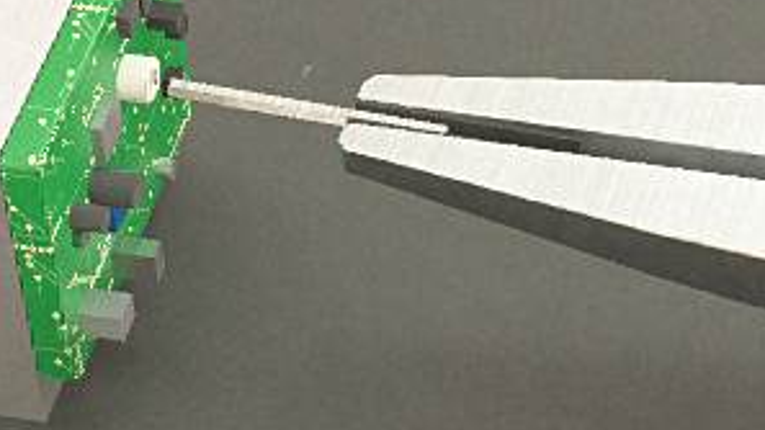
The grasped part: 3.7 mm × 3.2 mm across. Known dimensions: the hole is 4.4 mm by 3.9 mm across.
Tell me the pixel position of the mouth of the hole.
(153, 80)
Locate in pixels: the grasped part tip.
(170, 87)
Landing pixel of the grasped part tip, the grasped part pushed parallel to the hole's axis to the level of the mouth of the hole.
(153, 85)
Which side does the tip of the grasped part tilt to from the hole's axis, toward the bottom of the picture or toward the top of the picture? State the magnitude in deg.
2 deg up
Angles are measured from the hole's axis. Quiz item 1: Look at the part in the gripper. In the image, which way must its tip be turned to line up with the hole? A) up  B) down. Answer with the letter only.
B
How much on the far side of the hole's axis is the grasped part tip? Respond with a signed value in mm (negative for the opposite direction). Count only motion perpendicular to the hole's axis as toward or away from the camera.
0.7
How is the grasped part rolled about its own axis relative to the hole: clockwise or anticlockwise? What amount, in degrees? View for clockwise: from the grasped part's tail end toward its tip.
Hard to tell from this view: somewhere between 41 deg clockwise and 18 deg anticlockwise. I'd look again from closer, or from another side.
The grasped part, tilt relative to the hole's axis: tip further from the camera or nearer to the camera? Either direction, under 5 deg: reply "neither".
neither
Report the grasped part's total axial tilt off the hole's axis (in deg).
3
